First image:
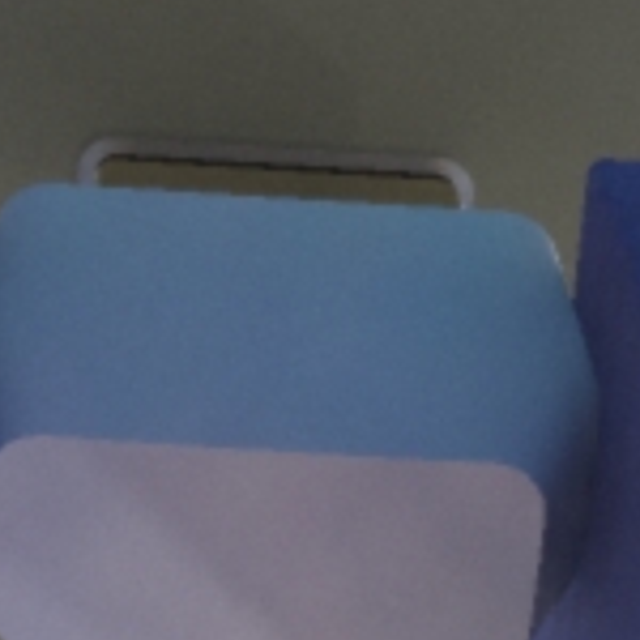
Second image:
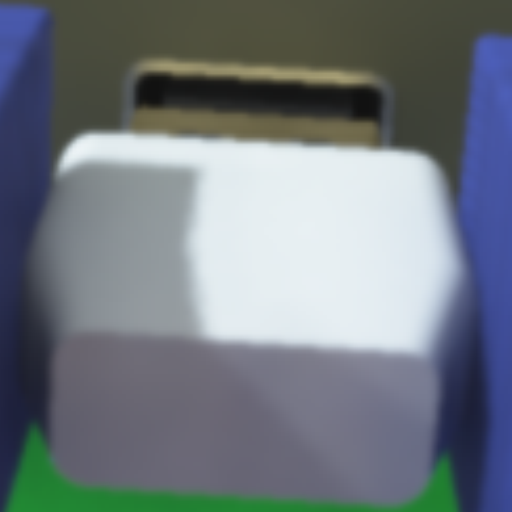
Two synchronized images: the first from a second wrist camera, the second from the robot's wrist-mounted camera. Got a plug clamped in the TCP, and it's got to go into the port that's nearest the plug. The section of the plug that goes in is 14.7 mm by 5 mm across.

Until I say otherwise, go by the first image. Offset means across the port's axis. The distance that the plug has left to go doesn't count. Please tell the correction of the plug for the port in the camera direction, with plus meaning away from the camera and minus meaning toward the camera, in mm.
+1.0 mm
